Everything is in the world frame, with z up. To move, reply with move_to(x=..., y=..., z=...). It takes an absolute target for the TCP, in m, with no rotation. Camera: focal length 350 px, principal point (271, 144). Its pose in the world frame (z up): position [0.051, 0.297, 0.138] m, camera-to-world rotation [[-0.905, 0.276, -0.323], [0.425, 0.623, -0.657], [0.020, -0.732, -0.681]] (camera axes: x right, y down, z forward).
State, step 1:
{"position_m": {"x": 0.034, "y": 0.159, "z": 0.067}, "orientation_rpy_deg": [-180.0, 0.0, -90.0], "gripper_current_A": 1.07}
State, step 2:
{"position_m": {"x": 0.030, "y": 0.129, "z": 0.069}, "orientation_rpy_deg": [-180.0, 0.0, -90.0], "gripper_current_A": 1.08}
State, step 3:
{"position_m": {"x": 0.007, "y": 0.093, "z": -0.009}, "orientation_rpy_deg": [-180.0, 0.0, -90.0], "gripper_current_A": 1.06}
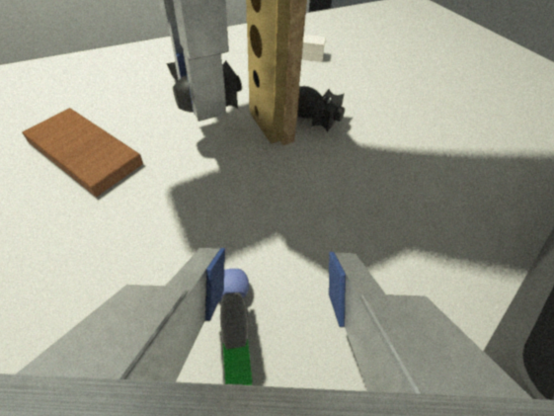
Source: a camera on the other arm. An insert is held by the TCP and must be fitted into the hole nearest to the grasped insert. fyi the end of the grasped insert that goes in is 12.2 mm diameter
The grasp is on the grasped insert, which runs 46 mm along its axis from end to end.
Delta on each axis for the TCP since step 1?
{"x": -0.027, "y": -0.066, "z": -0.076}
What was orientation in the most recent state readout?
[-180.0, 0.0, -90.0]
